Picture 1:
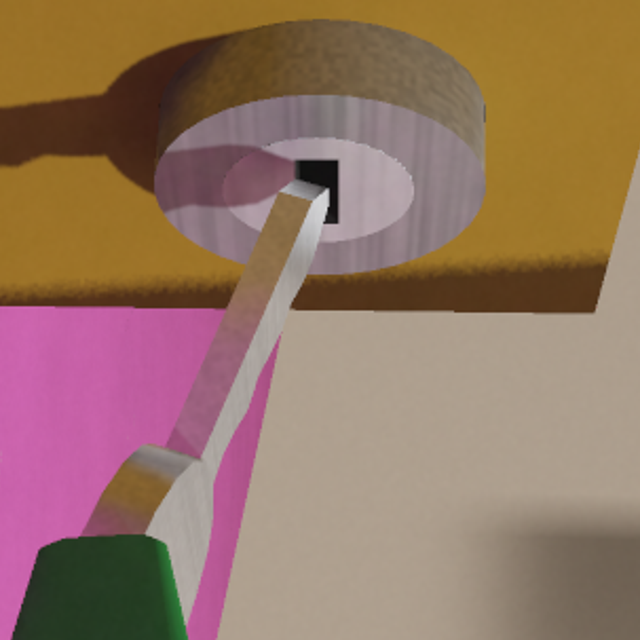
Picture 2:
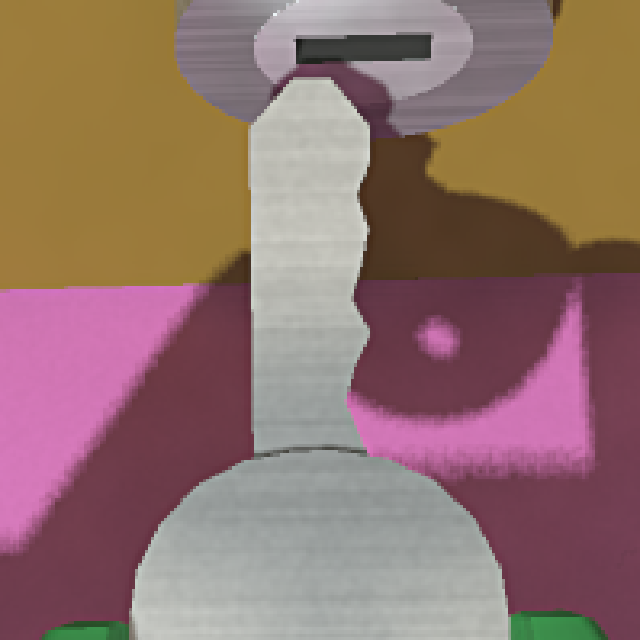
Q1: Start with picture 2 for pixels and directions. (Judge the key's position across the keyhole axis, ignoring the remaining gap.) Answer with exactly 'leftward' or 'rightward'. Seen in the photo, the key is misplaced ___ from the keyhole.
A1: leftward
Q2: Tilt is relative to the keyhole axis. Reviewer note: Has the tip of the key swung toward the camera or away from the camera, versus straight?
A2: The tip has swung 18° toward the camera.
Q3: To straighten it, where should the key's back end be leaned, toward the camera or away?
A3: It should be leaned toward the camera.
